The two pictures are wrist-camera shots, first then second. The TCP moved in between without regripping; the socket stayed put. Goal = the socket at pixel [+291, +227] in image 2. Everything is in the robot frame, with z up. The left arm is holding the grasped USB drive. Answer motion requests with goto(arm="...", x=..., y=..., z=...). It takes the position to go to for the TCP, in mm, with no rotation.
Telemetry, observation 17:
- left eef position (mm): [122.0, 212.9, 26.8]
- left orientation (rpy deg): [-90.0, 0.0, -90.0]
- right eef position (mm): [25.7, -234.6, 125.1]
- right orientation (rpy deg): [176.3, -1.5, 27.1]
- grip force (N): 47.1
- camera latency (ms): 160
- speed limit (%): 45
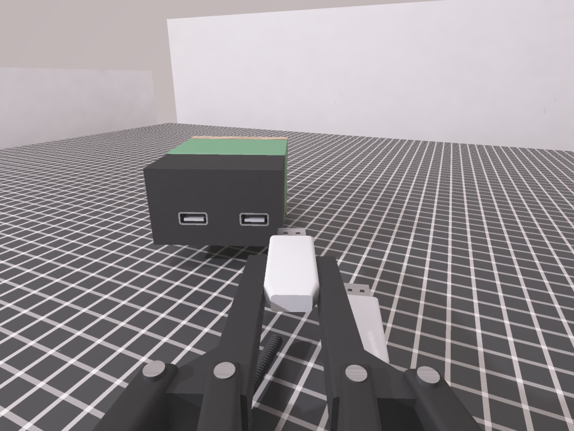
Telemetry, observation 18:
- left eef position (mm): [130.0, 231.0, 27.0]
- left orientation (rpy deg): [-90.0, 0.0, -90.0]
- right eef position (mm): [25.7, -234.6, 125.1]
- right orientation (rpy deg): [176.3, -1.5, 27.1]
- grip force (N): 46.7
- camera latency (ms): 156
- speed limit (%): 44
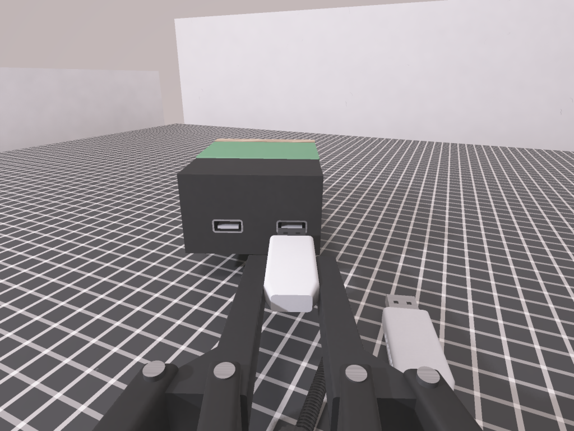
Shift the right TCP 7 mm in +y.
goto(arm="right", x=25.7, y=-227.6, z=125.1)
